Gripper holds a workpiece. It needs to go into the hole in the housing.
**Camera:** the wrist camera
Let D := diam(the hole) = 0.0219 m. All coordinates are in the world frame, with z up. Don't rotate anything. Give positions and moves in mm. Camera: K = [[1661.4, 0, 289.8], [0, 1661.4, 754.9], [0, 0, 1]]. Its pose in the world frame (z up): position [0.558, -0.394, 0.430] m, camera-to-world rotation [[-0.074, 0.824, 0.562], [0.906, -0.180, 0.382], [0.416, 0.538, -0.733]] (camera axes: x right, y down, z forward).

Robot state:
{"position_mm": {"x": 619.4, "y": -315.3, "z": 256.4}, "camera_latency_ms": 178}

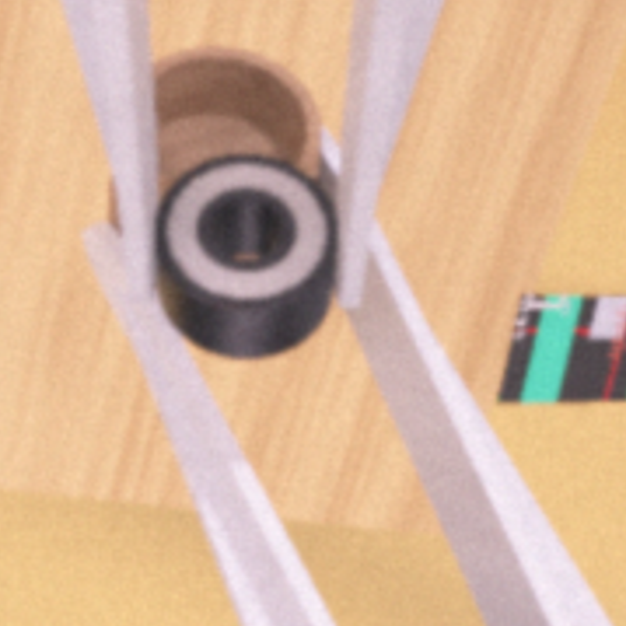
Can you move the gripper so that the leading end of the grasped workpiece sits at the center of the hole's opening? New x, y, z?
{"x": 607.1, "y": -310.0, "z": 234.5}
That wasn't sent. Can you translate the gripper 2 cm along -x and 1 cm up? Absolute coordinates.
{"x": 599.4, "y": -315.3, "z": 266.4}
